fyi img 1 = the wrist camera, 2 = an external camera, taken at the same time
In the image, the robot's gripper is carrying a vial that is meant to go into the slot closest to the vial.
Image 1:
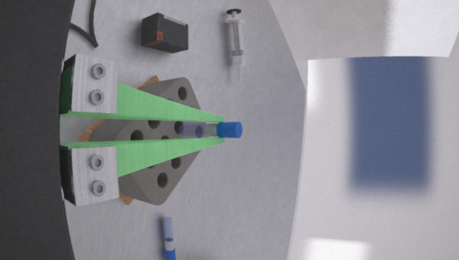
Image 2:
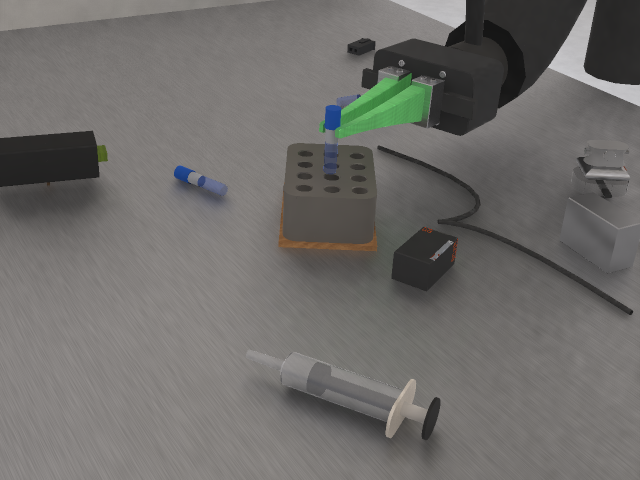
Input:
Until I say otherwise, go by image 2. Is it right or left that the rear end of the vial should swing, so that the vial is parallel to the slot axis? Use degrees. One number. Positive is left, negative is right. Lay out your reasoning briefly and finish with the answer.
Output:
Tip at (329, 171)
30 mm back along its center line: (332, 128)
If it were straight, that would be at (332, 128)
The difference has a component of 0.0 px left
At about 1.59 px/mm, that's 0.0 / 1.59 = 0.0 mm
Its rear end leans asin(0.0 / 30) = 0° that way
So: 0
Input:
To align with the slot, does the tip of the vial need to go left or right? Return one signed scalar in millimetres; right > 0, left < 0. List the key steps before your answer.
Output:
Tip at (329, 171), slot at (331, 176)
Gap along the axis ≈ 2.8 mm
Pushed straight in, it lands at (329, 175)
Its miss has a component of 2.3 px left
Scale that way ≈ 1.54 px/mm
Offset = 2.3 / 1.54 = 1.5 mm
So: 1.5
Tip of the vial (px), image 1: (182, 129)
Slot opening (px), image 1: (179, 127)
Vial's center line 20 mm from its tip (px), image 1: (205, 130)
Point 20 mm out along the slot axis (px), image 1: (202, 126)
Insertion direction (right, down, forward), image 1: [-0.88, 0.00, 0.48]
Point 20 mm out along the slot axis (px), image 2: (333, 148)
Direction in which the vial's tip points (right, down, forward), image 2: [-0.05, 0.87, 0.50]
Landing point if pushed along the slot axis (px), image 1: (179, 129)
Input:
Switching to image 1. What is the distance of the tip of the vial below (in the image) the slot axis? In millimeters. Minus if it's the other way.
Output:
2.0
